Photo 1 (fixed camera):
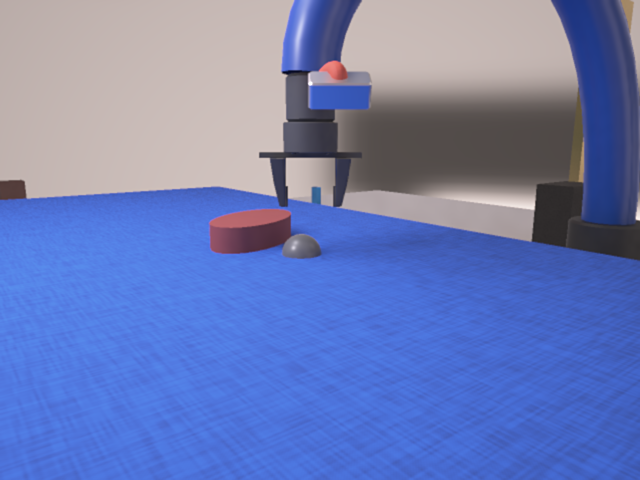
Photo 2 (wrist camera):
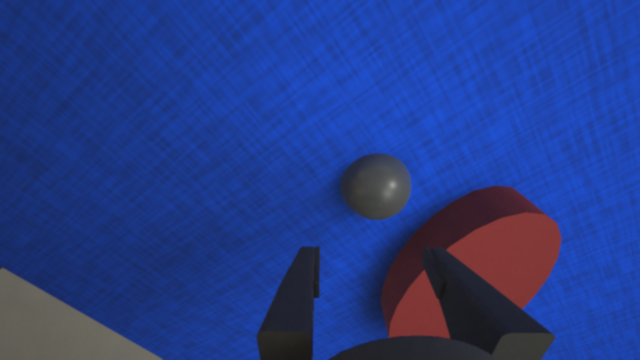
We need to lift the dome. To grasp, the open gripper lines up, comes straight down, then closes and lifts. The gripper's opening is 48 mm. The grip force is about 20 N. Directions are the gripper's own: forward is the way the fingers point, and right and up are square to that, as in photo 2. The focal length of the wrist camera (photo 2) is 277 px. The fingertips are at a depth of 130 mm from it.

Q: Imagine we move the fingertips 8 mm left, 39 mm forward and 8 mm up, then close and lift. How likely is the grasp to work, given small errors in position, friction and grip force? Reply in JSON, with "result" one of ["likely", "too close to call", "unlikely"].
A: {"result": "unlikely"}

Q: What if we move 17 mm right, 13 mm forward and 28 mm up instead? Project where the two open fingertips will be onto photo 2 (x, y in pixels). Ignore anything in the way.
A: (357, 186) and (461, 187)

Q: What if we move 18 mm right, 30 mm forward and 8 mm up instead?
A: (353, 203) and (440, 203)

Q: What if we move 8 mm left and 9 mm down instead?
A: (304, 266) and (403, 267)

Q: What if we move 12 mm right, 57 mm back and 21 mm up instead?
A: (367, 350) and (559, 351)

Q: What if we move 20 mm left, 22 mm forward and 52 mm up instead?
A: (276, 130) and (383, 131)

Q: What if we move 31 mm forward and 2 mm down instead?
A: (320, 218) and (404, 218)
